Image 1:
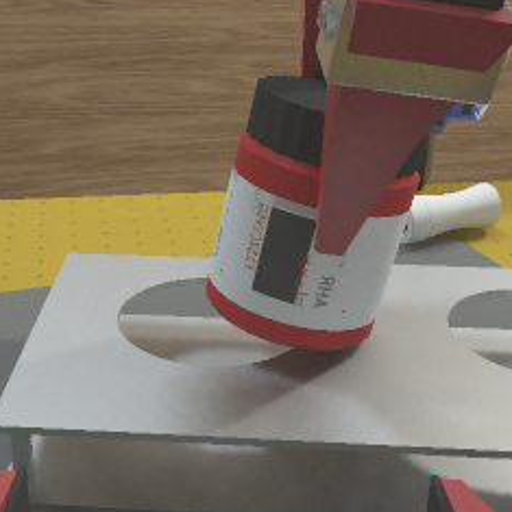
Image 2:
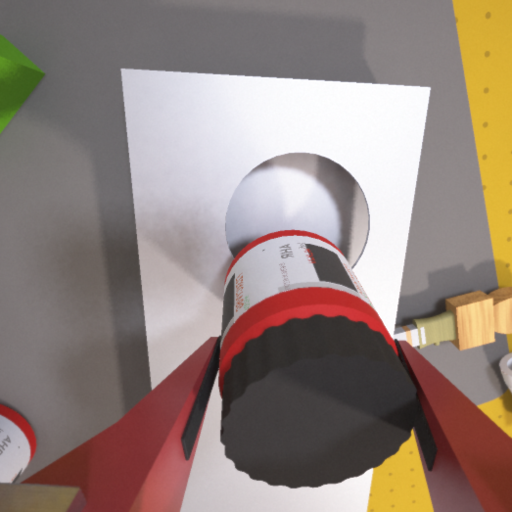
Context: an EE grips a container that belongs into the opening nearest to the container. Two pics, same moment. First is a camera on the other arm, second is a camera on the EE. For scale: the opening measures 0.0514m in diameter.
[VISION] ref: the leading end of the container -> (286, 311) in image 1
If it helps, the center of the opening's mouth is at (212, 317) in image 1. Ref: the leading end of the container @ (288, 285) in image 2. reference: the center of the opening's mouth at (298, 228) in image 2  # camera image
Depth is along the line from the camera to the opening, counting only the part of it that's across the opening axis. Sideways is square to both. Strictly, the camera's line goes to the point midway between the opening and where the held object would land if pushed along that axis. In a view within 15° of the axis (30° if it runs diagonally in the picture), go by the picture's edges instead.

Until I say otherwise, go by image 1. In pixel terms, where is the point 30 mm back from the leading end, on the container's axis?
(315, 206)
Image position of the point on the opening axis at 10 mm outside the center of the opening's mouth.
(213, 284)
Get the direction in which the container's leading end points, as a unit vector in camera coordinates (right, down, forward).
[-0.19, 0.90, 0.40]
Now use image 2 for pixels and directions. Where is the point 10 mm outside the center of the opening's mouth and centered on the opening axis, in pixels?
(303, 235)
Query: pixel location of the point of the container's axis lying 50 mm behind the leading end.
(315, 401)
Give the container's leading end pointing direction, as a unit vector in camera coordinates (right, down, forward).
[-0.12, -0.48, 0.87]
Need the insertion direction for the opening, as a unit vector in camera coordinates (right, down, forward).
[-0.09, -0.31, 0.95]
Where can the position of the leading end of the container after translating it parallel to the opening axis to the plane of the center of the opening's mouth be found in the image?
(286, 281)
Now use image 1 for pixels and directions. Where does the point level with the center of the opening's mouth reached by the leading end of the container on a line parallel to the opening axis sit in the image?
(285, 326)
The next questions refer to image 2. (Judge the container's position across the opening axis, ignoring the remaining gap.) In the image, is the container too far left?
Yes
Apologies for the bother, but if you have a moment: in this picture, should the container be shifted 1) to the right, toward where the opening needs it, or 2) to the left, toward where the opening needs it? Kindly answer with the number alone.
1
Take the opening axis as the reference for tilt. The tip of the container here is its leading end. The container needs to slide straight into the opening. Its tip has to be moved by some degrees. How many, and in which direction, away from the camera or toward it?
10.6 degrees, away from the camera.
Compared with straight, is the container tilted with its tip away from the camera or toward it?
It's tilted with its tip toward the camera.
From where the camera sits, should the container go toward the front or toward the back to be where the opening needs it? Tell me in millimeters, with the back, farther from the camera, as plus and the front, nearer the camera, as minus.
-16.6 mm
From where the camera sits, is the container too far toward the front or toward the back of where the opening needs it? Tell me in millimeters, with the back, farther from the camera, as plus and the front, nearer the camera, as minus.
+16.6 mm
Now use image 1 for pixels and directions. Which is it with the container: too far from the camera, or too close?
Too close to the camera, 3.2 mm.
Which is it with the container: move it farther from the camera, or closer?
Move it farther from the camera, 3.2 mm.
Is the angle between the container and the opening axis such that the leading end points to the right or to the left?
left
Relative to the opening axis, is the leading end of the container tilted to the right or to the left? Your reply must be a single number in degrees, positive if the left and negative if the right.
10.6
